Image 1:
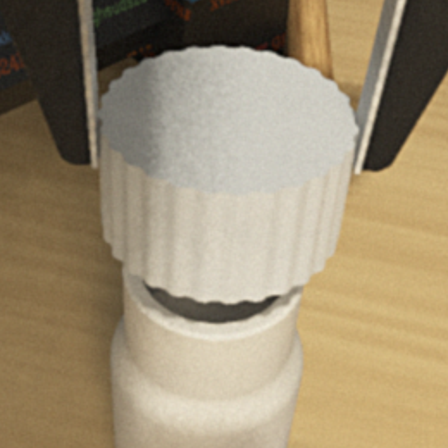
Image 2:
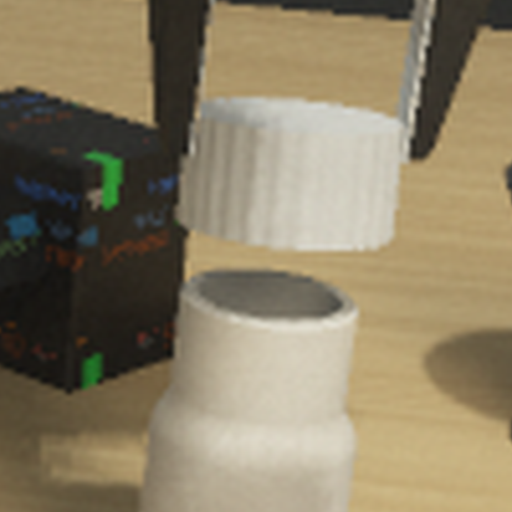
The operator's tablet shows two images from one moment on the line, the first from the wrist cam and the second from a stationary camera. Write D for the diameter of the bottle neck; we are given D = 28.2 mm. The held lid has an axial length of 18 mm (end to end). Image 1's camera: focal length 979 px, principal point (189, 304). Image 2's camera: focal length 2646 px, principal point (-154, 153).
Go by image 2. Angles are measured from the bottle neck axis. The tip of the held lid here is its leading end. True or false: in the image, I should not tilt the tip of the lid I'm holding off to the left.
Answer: False

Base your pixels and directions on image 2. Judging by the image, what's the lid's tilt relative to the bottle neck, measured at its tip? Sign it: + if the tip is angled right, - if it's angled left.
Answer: 2°

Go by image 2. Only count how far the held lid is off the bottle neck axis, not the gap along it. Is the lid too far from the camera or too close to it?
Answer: Too close to the camera, by 2.1 mm.

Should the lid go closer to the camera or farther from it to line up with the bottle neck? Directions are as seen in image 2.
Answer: Farther

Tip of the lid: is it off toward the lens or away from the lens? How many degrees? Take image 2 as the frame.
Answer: Toward the lens, 6°

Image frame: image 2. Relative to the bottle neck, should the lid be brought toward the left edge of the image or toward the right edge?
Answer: It should be brought toward the left edge.
